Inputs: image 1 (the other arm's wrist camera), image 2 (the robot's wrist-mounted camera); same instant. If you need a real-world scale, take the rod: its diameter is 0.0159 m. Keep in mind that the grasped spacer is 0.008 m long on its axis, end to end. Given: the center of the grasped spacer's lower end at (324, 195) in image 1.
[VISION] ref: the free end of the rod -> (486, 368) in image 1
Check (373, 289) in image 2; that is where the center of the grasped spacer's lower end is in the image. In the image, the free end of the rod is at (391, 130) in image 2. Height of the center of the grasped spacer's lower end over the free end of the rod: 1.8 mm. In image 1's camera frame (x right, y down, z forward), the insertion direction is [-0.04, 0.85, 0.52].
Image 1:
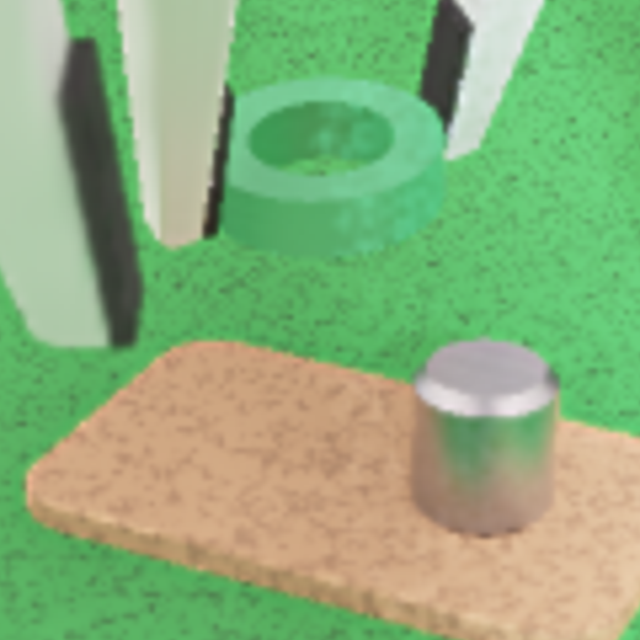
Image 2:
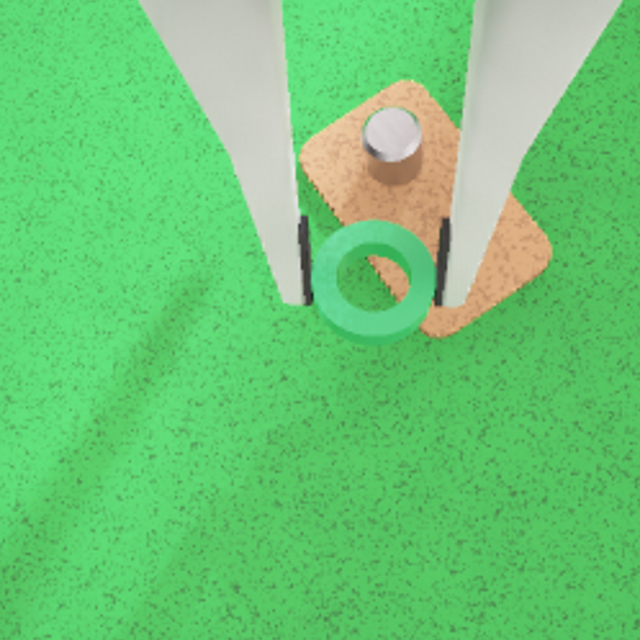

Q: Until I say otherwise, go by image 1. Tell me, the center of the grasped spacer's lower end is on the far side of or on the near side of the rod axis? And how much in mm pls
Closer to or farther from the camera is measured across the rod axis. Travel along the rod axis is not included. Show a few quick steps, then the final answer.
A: Image 1: leading end at (324, 195), rod at (486, 368)
Image 2: leading end at (373, 289), rod at (391, 130)
Let g be the gap along the axis, d the offset away from image 1's camera, and s the offset to the right in image 1
s ≈ -18.6 mm
In image 1 it looks 20.1 mm out along the axis: 0.88 g + 0.48 d + 0.02 s = 20.1
In image 2 it looks -36.0 mm out along the axis: 0.5 g - 0.69 d + 0.53 s = -36.0
Solving: g = 1.9 mm, d = 39.2 mm
Answer: 39.2 mm to the far side
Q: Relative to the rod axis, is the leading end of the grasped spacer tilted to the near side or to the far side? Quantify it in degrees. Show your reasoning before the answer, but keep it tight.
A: If it were straight, the grasped spacer would be seen about 65° from end-on
It's seen about 59° from end-on
Its rear end leans 65 - 59 = 6° to the near side, so its leading end points to the far side
Answer: 6° to the far side
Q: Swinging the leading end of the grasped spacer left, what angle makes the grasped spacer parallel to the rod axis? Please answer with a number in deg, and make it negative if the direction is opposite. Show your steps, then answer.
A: Leading end at (324, 195)
10 mm back along its center line: (320, 121)
If it were straight, that would be at (324, 117)
The difference has a component of 3.7 px left
At about 8.51 px/mm, that's 3.7 / 8.51 = 0.4 mm
Its rear end leans asin(0.4 / 10) = 2° that way, so its leading end points right
Answer: 2
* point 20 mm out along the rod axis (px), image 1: (492, 198)
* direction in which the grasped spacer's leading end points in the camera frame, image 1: [0.00, 0.79, 0.61]
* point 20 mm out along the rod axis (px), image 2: (385, 86)
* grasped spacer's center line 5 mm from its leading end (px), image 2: (373, 281)
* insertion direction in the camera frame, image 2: [0.11, 0.23, 0.97]
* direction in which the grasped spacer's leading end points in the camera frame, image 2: [0.02, 0.30, 0.95]
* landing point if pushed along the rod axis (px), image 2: (374, 291)
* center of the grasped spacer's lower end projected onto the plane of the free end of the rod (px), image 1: (325, 208)
